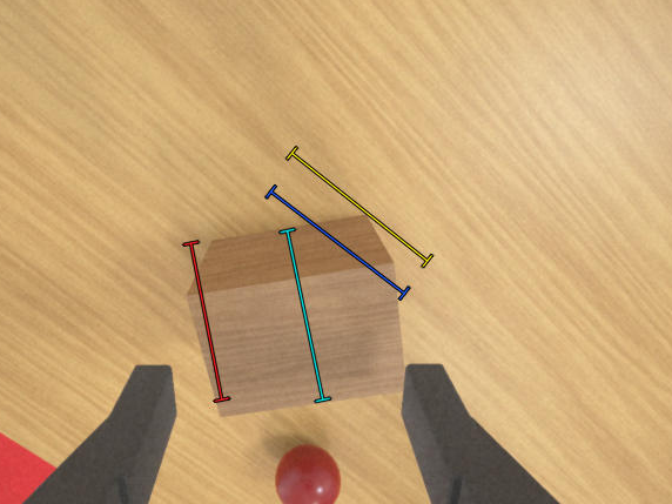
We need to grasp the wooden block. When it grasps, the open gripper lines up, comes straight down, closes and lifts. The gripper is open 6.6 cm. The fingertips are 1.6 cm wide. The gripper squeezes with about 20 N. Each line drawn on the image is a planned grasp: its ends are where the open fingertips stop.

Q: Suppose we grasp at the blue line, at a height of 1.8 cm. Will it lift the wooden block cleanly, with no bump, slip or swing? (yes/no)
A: no
